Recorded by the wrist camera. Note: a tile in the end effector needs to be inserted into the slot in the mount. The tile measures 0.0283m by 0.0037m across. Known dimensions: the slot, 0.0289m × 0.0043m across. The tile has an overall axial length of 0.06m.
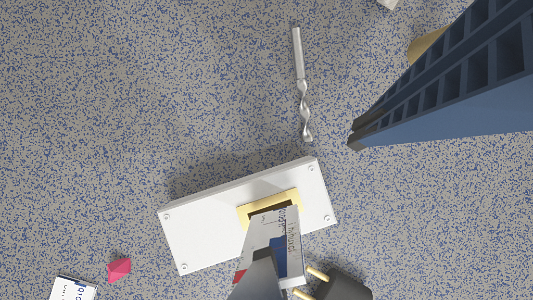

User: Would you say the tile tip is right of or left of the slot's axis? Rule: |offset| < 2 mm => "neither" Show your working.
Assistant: Tip at (274, 212), slot at (270, 209)
Gap along the axis ≈ 8.8 mm
Pushed straight in, it lands at (273, 208)
Its miss has a component of 3.9 px right
Scale that way ≈ 1.59 px/mm
Offset = 3.9 / 1.59 = 2.5 mm
So: Right
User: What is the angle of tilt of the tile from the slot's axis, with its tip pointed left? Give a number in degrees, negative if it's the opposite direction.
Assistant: -8
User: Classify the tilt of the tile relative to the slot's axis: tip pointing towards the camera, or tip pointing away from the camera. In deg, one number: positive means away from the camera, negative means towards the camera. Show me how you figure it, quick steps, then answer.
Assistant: Tip at (274, 212)
30 mm back along its center line: (272, 241)
If it were straight, that would be at (278, 230)
The difference has a component of 9.2 px away from the camera
At about 2.05 px/mm, that's 9.2 / 2.05 = 4.5 mm
Its tail end leans asin(4.5 / 30) = 9° that way, so its tip points towards the camera
So: -9
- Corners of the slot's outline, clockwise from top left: (247, 213), (290, 199), (292, 205), (249, 220)
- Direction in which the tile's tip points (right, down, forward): [0.08, -0.22, 0.97]
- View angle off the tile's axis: 27°
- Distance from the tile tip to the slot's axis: 2.5 mm
